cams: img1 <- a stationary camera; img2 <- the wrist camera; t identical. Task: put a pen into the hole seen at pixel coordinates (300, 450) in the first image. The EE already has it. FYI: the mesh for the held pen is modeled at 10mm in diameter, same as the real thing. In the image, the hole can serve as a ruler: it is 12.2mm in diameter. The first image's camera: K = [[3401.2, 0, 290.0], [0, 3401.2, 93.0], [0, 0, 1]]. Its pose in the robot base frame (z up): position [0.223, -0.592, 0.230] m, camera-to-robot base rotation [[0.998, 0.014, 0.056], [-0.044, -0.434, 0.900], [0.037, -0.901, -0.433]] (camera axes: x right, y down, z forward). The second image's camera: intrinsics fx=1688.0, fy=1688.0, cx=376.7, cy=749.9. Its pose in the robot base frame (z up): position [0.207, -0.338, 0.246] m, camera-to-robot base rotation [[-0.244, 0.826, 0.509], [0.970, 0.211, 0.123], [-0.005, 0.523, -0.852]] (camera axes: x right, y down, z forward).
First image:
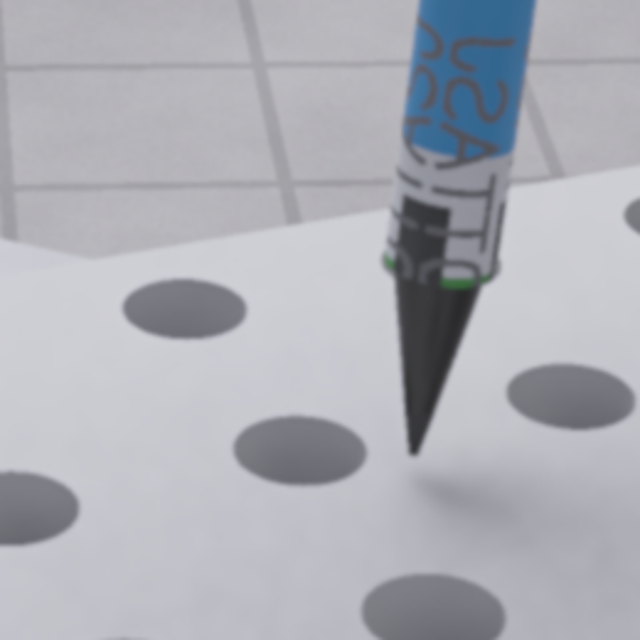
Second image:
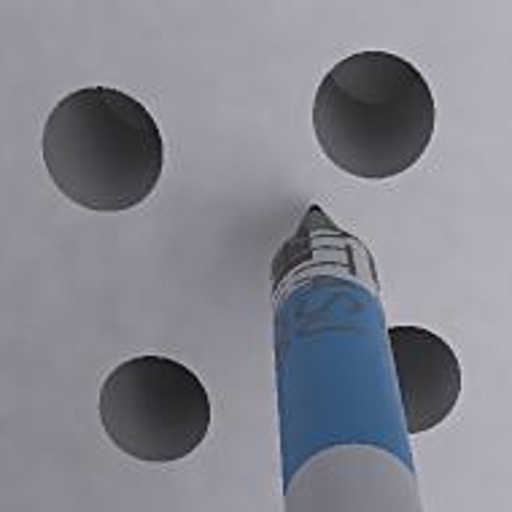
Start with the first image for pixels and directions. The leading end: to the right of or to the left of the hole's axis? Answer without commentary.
Right
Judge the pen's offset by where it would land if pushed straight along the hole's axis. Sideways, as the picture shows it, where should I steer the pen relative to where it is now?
Further left
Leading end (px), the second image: (314, 209)
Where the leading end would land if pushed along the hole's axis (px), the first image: (412, 473)
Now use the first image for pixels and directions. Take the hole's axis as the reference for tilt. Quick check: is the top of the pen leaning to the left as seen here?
No.
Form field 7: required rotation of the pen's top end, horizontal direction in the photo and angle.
Left, 4.2°
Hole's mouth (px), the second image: (373, 116)
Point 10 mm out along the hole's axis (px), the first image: (304, 354)
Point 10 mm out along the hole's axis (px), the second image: (373, 137)
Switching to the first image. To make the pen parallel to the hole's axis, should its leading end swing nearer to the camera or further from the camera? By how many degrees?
6.4° further
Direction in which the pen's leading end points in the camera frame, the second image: [-0.08, -0.61, 0.79]
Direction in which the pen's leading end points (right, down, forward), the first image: [-0.12, 0.94, 0.33]
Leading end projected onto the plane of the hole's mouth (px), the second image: (315, 204)
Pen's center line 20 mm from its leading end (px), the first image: (442, 247)
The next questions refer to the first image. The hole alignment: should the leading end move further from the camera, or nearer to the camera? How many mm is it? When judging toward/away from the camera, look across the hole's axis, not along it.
3 mm further
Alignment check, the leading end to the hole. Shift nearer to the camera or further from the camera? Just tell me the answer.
Further
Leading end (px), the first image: (413, 454)
